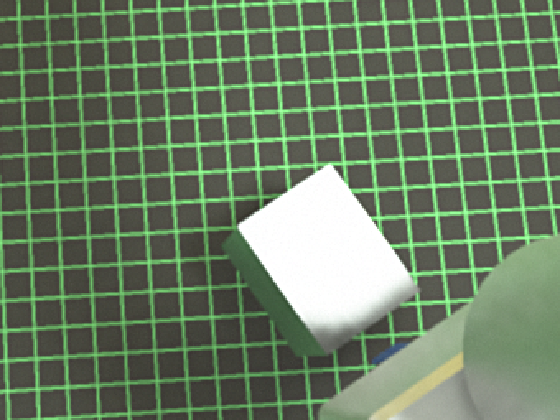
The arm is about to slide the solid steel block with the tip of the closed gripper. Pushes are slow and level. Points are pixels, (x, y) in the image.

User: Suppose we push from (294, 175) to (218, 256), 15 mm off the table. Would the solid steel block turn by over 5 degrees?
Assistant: Yes.
